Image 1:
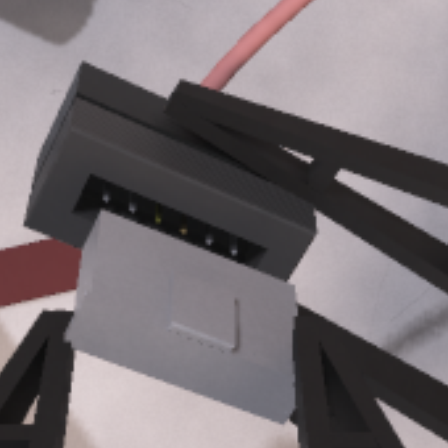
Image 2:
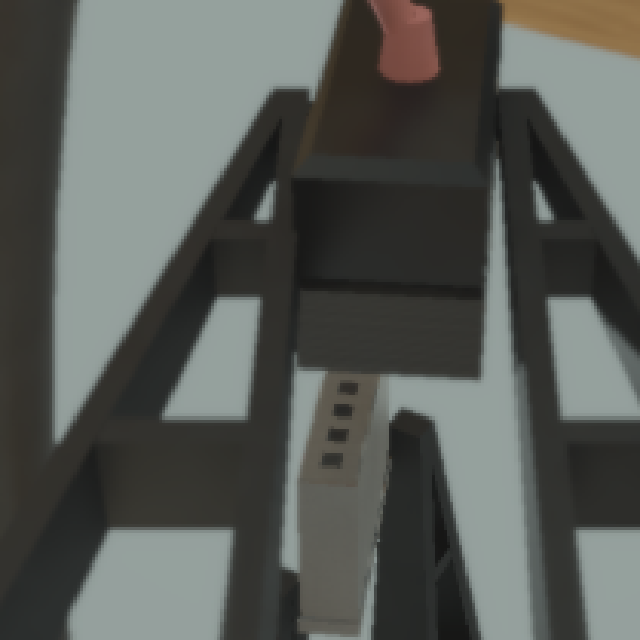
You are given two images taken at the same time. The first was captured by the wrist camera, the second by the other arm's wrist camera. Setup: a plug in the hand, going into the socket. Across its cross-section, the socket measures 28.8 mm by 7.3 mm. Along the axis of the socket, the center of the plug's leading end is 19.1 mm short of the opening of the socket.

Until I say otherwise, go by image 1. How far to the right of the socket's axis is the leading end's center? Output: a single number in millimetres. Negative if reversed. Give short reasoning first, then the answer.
Leading end at (190, 266), socket at (170, 231)
Gap along the axis ≈ 19.1 mm
Pushed straight in, it lands at (191, 195)
Its miss has a component of 19.7 px to the right
Scale that way ≈ 6.83 px/mm
Offset = 19.7 / 6.83 = 2.9 mm
So: 2.9
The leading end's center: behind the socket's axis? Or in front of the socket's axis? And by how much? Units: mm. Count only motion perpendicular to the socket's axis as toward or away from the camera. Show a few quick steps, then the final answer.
Image 1: leading end at (190, 266), socket at (170, 231)
Image 2: leading end at (345, 399), socket at (406, 264)
Let g be the gap along the axis, d the offset away from image 1's camera, and s the offset to the right in image 1
s ≈ 2.9 mm
In image 1 it looks 4.6 mm out along the axis: 0.52 g + 0.86 d - 0.01 s = 4.6
In image 2 it looks 15.6 mm out along the axis: 0.83 g + 0.27 d + 0.5 s = 15.6
Solving: g = 19.0 mm, d = -6.1 mm
So: in front, 6.1 mm
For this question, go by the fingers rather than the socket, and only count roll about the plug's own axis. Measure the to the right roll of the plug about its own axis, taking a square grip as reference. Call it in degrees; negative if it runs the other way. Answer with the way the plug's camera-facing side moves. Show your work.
Across its leading end, its midline runs from (92, 228) to (284, 302)
Square in the fingers, that would run from (84, 263) to (294, 269)
So it's rolled about 23° to the right
So: 23
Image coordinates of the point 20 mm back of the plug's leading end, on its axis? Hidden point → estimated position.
(188, 354)
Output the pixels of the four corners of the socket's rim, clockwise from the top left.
(90, 173), (268, 248), (246, 285), (71, 213)
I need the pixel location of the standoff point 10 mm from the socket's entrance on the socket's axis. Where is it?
(169, 267)
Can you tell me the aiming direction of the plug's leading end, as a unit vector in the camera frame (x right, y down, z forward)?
[-0.02, -0.60, 0.80]
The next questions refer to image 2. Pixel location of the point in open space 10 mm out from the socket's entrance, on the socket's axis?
(405, 338)
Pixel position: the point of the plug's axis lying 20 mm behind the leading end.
(347, 529)
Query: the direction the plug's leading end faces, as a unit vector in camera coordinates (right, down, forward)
[0.01, -0.87, -0.50]
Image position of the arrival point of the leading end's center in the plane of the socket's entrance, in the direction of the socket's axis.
(344, 261)
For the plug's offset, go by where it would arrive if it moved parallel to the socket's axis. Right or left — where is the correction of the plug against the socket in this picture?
Right
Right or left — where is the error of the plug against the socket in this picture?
Left
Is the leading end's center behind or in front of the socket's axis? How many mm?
behind, 0.5 mm
